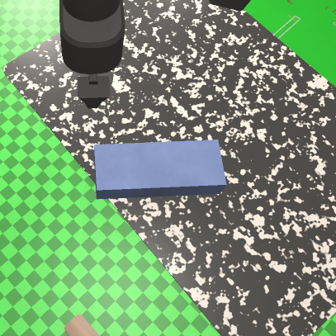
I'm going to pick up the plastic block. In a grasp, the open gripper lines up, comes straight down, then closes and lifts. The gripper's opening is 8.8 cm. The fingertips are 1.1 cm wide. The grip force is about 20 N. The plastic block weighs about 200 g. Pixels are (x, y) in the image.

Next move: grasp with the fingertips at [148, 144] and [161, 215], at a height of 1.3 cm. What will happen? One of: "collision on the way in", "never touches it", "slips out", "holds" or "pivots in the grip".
holds
